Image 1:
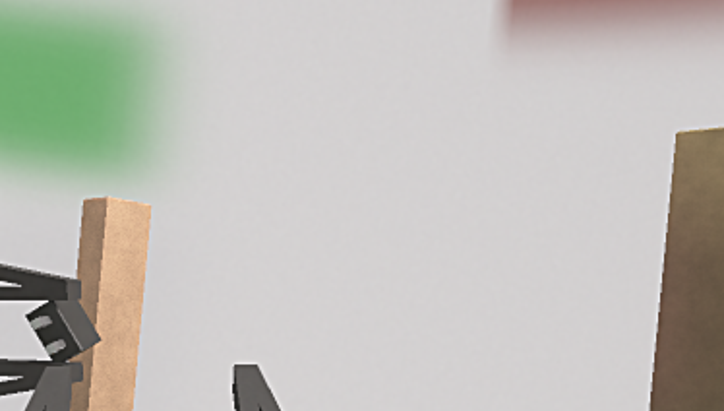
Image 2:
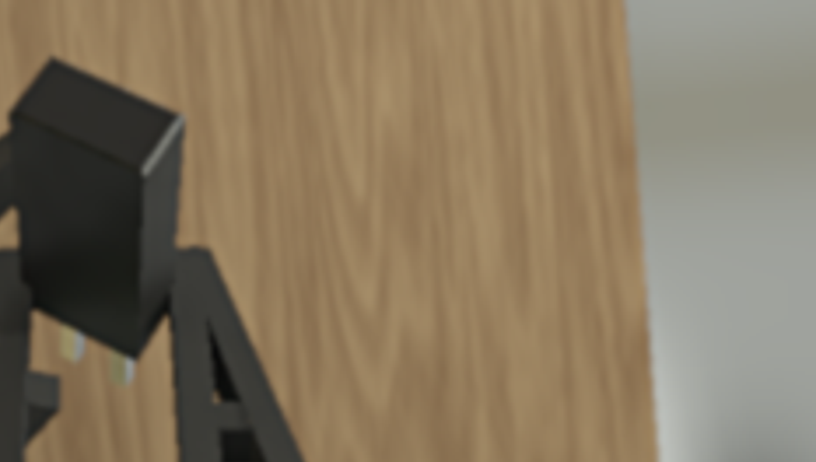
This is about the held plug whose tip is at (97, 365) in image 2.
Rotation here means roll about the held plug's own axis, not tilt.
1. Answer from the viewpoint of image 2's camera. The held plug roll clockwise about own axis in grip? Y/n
yes

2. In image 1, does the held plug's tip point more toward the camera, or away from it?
toward
